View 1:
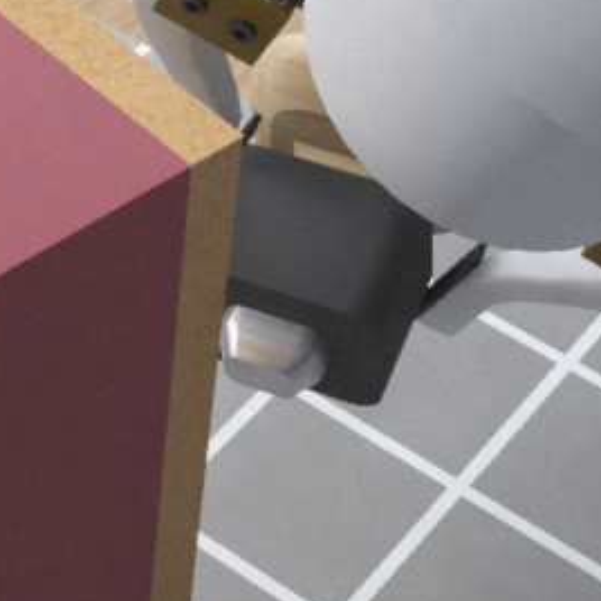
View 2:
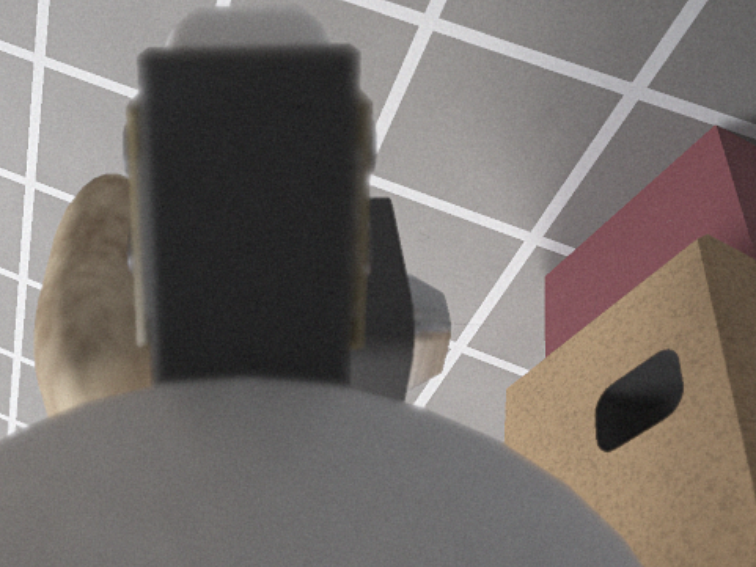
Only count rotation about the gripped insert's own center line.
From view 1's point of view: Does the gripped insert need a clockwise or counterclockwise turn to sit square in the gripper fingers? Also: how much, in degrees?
Clockwise, 25°
